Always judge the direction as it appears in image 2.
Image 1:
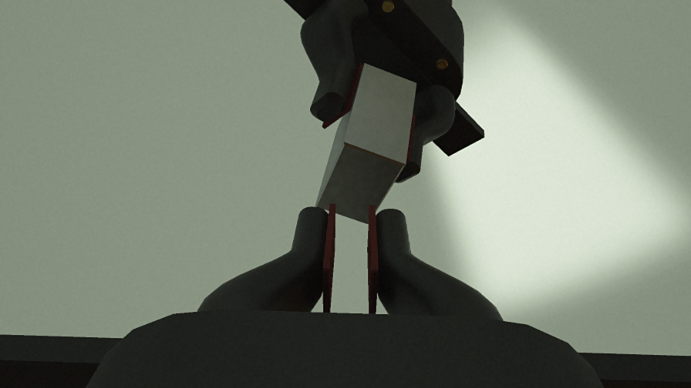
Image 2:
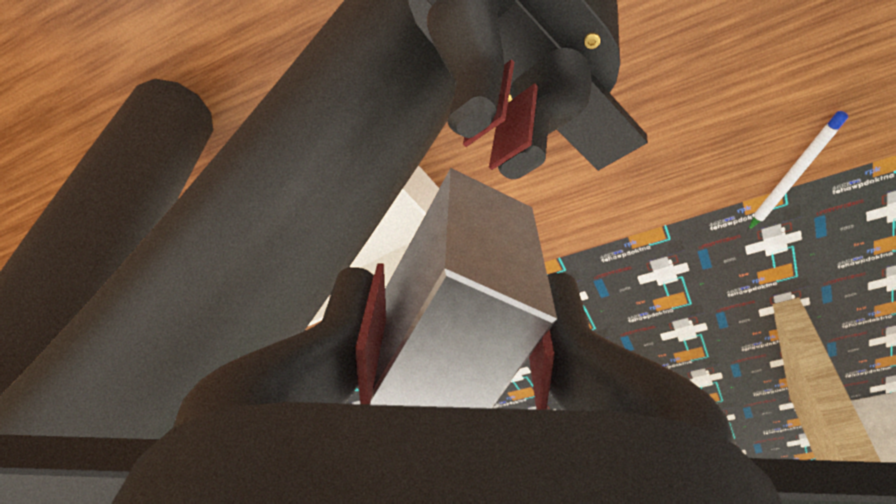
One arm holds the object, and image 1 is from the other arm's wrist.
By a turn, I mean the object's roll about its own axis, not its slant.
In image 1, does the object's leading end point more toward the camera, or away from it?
toward
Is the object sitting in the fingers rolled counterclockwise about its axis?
no
